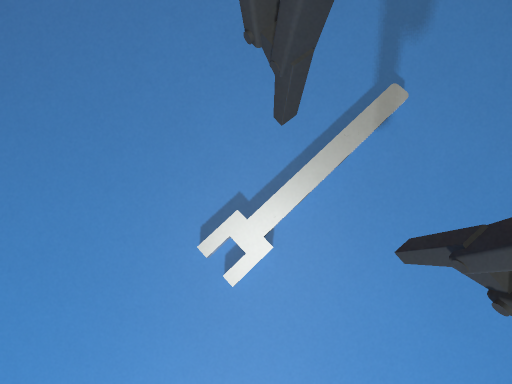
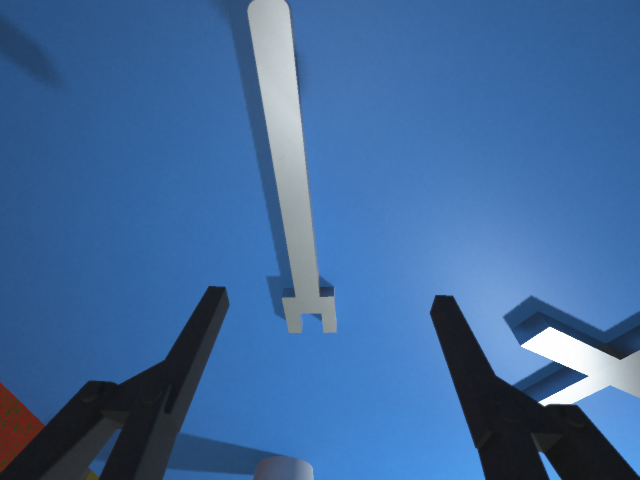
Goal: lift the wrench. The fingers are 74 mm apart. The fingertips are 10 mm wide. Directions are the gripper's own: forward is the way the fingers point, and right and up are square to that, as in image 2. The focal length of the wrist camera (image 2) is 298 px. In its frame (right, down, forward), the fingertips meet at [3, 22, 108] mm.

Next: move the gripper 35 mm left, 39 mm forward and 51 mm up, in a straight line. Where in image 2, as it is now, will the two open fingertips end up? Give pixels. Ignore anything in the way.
[144, 123] and [339, 127]

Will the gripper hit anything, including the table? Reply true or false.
false

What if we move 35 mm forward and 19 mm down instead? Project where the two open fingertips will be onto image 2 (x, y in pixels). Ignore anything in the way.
[255, 273] and [404, 278]

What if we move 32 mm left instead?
[142, 292] and [343, 300]
